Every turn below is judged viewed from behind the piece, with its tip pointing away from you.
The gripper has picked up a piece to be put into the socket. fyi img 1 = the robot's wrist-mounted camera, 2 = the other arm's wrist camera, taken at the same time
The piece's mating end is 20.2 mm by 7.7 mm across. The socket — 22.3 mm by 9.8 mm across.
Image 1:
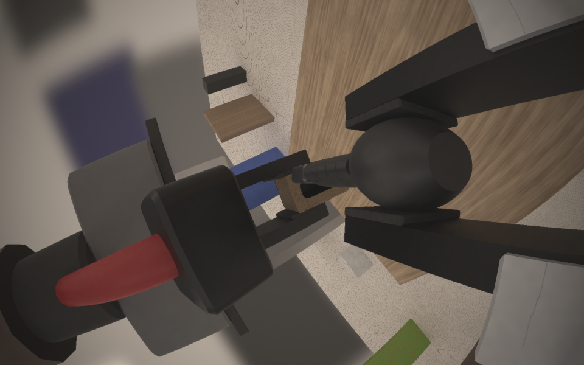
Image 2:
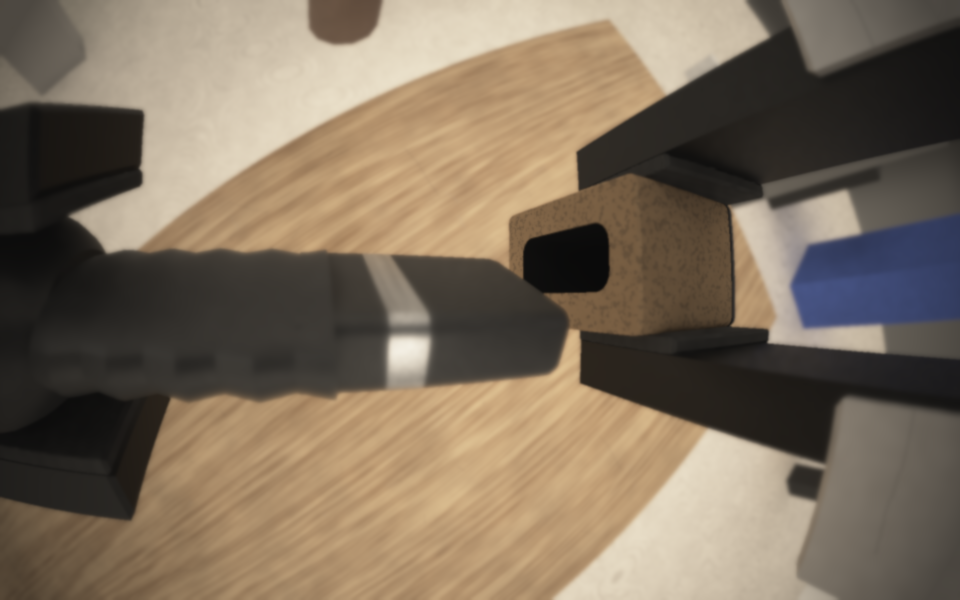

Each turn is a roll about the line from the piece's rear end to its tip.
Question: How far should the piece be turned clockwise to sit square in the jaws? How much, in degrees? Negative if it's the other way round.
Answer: 0
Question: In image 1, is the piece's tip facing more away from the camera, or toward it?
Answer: Away
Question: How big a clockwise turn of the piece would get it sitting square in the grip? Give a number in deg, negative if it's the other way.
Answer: 0
